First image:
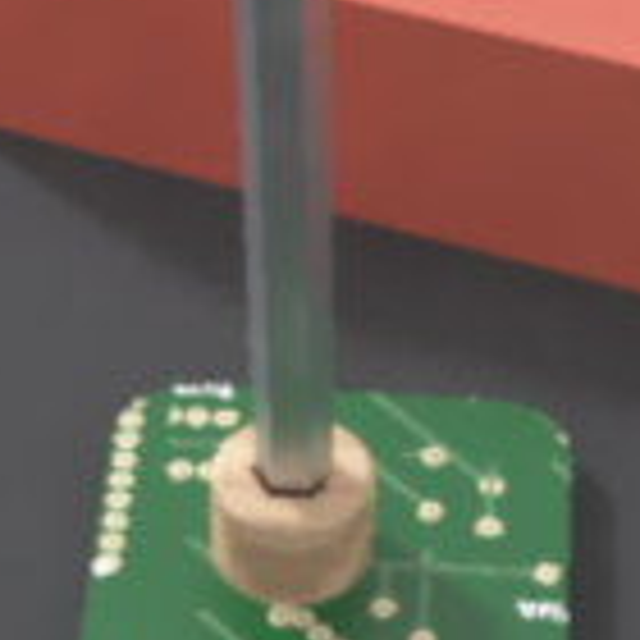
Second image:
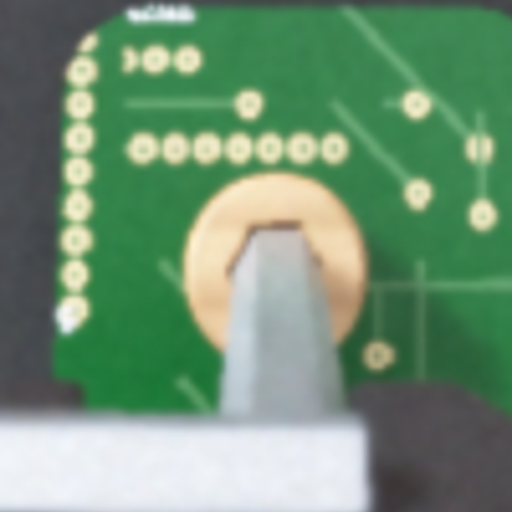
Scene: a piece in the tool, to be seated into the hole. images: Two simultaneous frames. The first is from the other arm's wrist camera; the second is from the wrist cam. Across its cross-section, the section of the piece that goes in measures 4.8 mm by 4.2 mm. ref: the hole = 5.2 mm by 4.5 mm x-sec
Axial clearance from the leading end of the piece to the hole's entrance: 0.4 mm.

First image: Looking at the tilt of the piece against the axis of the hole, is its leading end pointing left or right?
Right
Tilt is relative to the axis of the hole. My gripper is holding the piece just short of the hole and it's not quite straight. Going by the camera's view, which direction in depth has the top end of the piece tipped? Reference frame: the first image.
Toward the camera
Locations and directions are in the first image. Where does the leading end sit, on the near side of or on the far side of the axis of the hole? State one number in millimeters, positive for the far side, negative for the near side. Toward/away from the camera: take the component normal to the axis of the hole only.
0.0
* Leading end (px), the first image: (294, 464)
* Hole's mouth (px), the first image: (293, 469)
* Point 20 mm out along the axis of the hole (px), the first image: (303, 207)
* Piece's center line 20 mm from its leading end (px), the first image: (288, 225)
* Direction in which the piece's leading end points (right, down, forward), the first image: [0.10, 0.51, 0.85]
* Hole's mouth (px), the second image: (277, 270)
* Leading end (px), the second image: (278, 270)
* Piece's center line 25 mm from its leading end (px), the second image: (281, 349)
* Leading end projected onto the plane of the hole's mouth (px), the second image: (277, 270)
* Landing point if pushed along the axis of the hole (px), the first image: (294, 468)
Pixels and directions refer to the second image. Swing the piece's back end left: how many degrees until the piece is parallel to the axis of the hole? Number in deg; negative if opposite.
-2
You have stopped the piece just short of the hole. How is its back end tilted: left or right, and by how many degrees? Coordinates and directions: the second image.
Left, 2°
